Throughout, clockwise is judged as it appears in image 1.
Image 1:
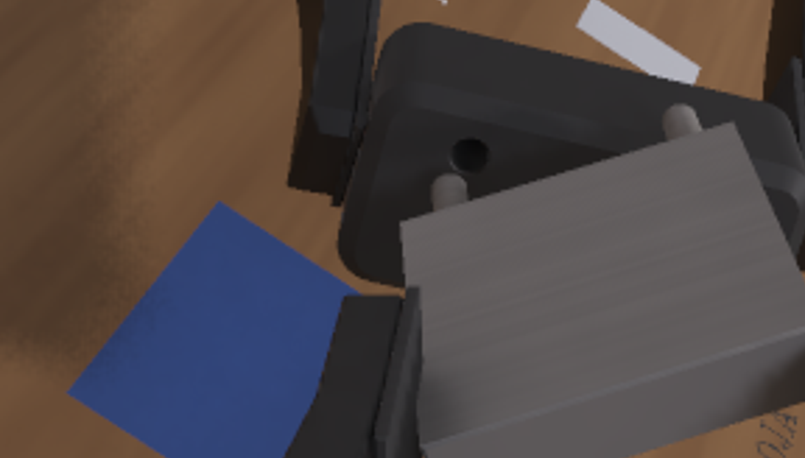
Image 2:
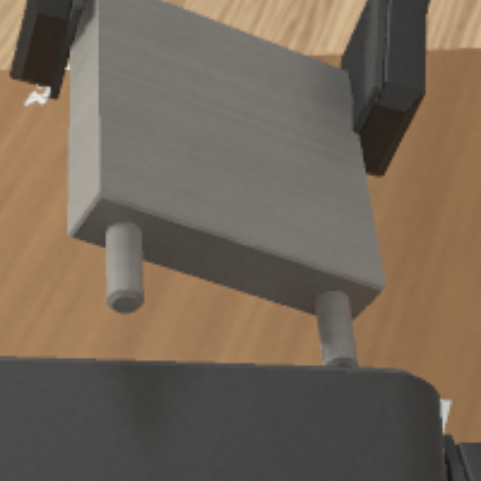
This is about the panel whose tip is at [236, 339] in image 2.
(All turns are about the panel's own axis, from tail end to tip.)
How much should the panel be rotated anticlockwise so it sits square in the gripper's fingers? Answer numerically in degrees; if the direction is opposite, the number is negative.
-14
